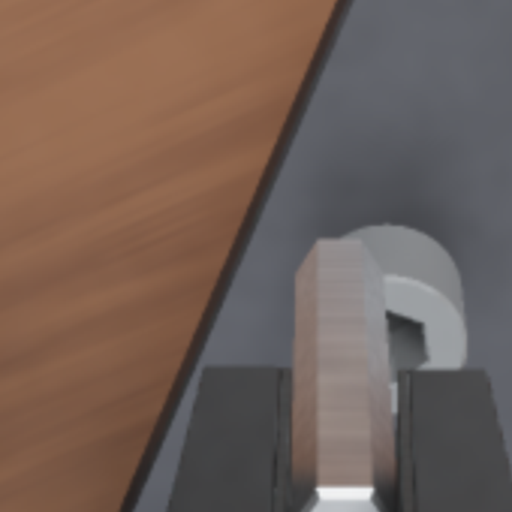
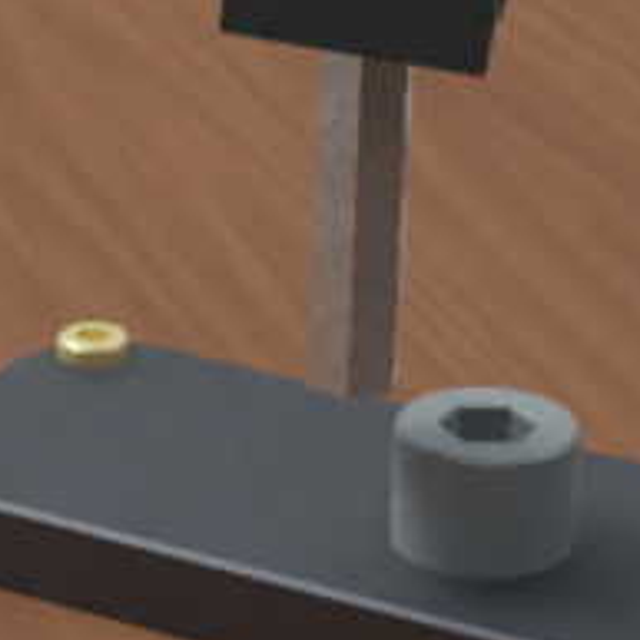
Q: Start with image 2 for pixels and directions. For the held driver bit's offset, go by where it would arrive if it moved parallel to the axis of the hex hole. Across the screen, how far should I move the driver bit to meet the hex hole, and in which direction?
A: 11 mm to the right
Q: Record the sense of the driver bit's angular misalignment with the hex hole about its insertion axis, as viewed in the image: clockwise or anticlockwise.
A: anticlockwise
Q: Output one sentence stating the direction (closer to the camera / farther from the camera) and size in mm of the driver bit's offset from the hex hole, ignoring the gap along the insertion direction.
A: The driver bit is 4 mm closer to the camera.
